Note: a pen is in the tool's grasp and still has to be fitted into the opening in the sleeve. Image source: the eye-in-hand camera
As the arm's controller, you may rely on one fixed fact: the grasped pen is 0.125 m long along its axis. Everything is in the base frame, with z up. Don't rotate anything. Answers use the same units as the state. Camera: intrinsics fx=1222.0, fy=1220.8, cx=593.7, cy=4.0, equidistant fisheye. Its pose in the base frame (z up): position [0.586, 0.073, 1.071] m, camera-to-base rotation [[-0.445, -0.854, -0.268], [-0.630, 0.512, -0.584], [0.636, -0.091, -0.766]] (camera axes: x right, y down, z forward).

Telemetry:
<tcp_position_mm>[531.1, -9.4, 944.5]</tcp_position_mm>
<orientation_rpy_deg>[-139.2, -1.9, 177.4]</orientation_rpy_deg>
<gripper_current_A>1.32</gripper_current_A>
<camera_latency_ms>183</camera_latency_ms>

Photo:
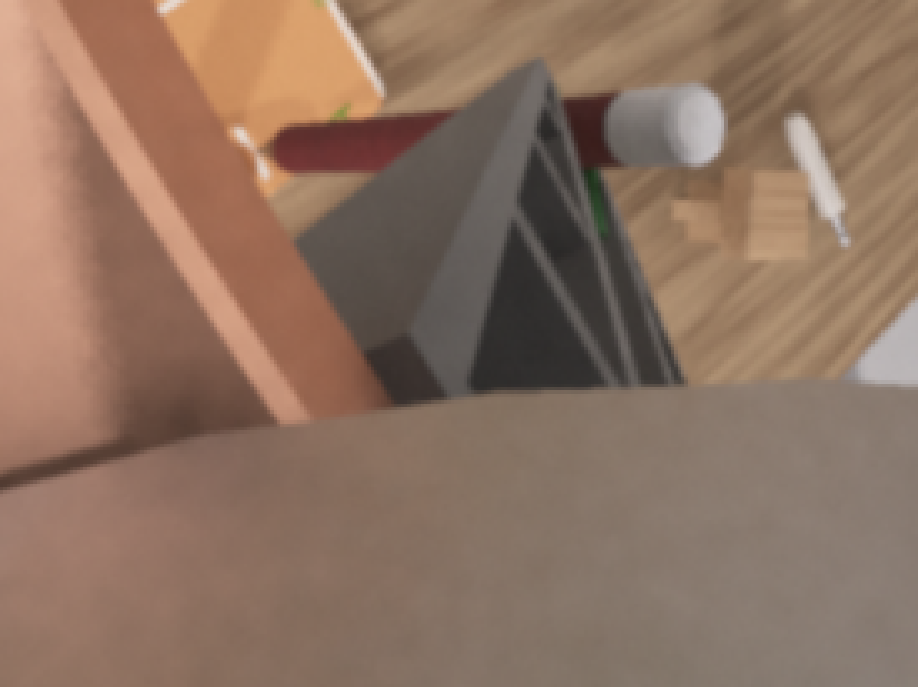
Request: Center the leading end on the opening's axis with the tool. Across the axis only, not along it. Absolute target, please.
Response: [529.4, -6.2, 944.5]
